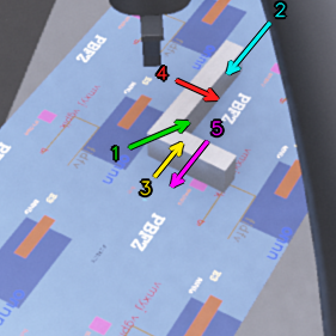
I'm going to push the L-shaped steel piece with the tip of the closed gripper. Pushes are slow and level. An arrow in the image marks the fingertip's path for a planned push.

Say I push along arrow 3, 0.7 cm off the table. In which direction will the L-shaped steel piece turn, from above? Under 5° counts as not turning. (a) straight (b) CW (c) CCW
a
